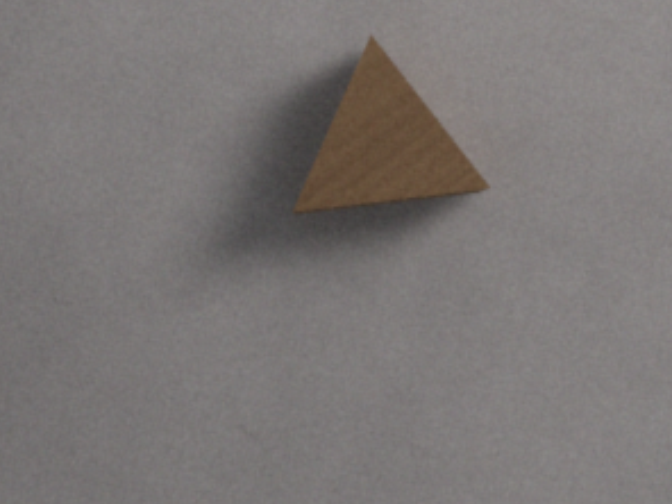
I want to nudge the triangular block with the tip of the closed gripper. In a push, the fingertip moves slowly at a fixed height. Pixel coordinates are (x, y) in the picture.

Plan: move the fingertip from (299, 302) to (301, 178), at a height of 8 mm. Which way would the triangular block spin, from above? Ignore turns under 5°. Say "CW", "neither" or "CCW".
CW
